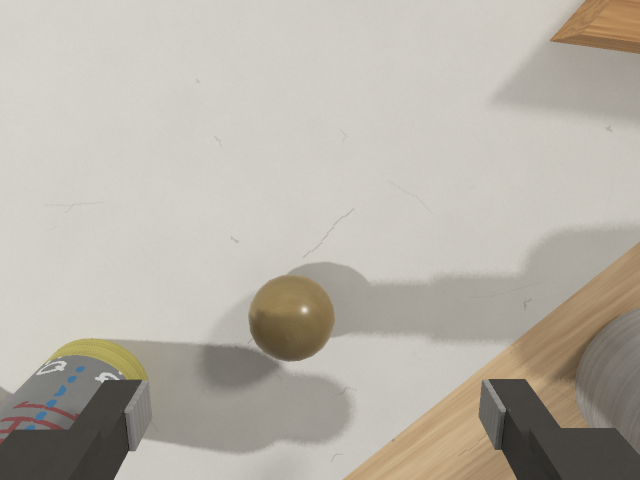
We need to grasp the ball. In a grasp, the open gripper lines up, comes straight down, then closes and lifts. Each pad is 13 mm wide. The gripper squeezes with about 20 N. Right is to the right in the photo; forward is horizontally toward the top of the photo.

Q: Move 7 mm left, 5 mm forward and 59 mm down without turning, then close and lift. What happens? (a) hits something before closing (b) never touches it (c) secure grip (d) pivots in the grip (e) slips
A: c

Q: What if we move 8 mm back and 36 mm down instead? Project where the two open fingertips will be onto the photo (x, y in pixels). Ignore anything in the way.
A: (182, 360) and (448, 360)

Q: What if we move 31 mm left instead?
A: (45, 399) and (375, 398)

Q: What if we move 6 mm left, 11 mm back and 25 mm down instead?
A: (157, 384) and (437, 383)

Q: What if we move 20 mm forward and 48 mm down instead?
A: (185, 278) and (445, 278)
